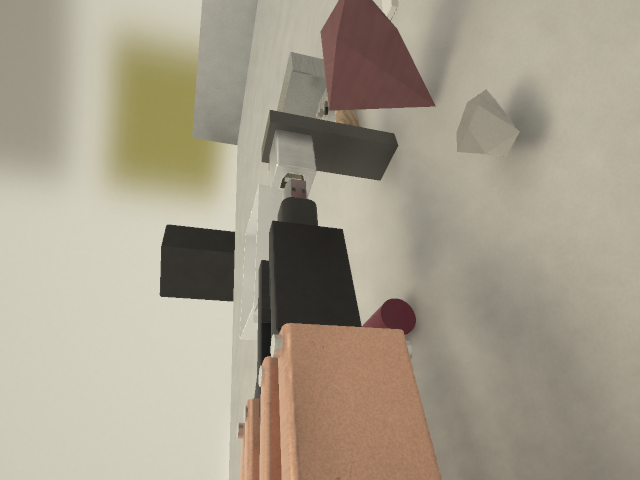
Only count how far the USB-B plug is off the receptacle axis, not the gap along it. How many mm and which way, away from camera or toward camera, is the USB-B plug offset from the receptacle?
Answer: 3.6 mm toward the camera.
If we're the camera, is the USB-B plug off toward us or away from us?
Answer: toward us
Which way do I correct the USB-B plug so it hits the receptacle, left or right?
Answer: left
